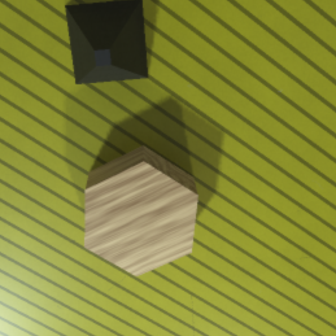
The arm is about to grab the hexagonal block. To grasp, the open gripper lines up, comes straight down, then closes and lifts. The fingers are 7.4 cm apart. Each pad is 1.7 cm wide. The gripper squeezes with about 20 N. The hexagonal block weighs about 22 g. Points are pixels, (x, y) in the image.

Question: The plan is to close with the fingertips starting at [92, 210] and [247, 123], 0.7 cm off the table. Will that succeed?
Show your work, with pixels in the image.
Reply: Way in: a finger hits the hexagonal block at [100, 237].
Answer: No
